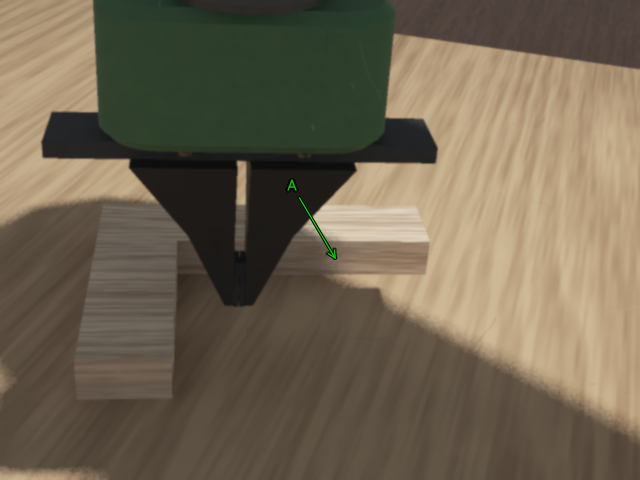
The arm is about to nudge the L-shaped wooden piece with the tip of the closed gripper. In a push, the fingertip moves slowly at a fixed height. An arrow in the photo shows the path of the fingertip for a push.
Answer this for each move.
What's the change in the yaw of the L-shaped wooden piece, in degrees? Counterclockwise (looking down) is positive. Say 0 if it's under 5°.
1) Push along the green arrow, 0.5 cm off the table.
-21
